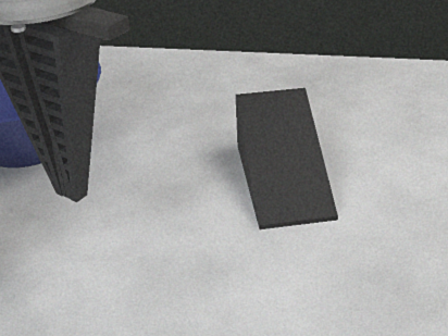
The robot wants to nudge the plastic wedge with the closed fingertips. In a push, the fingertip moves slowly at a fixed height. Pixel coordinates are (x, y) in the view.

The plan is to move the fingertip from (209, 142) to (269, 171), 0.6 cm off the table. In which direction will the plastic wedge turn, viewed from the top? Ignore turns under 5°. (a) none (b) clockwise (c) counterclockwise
c

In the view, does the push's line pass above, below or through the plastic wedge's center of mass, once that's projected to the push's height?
Below it

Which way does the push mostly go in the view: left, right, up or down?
right
